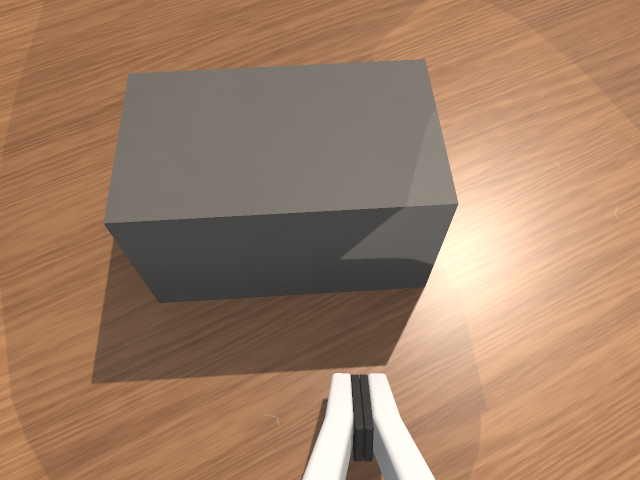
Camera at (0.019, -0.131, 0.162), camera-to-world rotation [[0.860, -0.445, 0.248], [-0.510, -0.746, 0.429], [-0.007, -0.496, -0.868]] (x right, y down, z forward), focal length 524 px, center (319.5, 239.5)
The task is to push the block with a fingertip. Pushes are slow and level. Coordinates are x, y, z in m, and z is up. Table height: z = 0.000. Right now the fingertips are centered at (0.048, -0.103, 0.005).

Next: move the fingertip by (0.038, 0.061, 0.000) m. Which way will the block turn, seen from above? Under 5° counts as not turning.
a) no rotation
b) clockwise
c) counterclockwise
c
